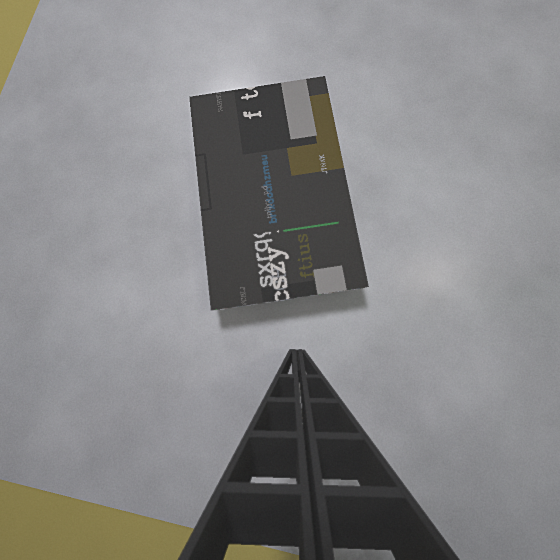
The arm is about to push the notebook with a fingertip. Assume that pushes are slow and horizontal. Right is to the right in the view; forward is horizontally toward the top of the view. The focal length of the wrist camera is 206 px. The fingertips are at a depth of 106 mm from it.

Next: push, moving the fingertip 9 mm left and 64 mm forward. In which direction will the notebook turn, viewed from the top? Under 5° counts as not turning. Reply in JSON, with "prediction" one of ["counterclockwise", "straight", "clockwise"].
{"prediction": "straight"}

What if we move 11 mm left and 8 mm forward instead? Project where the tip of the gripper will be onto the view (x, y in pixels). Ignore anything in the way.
(275, 339)

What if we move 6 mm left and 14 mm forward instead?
(284, 327)
